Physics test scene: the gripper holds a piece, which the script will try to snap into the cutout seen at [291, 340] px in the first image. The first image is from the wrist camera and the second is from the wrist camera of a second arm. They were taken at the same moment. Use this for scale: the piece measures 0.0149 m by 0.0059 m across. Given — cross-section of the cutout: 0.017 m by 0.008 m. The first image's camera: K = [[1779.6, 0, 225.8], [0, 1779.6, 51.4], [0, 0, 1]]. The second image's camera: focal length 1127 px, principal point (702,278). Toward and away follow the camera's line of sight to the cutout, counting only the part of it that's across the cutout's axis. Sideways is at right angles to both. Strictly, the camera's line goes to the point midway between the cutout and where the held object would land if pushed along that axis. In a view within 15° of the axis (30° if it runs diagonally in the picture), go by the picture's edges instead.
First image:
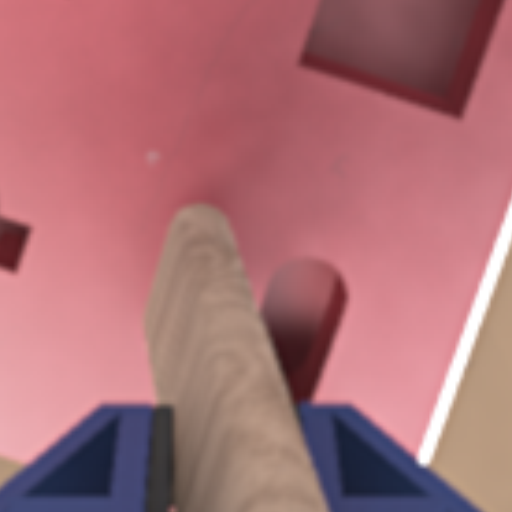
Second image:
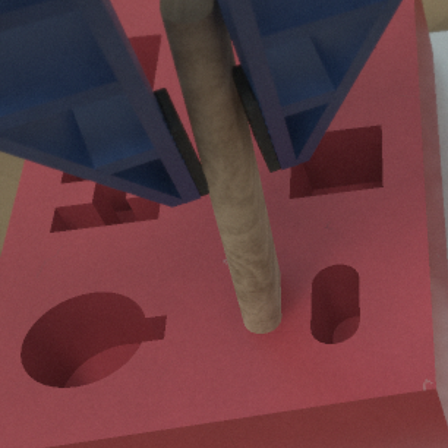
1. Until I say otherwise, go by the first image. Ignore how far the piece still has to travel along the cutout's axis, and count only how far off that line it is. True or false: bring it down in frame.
True

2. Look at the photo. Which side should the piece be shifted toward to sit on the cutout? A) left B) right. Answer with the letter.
B

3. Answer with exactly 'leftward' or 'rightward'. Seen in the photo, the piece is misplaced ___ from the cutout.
leftward

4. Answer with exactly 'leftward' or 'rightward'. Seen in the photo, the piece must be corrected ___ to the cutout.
rightward

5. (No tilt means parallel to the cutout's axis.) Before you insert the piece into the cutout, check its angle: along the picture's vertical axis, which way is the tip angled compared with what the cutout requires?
Up

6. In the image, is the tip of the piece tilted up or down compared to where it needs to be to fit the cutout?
up

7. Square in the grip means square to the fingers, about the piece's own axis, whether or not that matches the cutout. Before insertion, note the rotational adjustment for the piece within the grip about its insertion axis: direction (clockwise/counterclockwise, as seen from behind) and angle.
Counterclockwise, 17°

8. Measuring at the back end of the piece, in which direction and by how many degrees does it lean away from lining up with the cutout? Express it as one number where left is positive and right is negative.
-7°

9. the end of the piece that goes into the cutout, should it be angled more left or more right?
right

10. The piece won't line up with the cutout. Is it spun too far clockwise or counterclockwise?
It's spun 3° too far counterclockwise.

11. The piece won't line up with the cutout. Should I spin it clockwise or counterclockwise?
Spin it 3° clockwise.
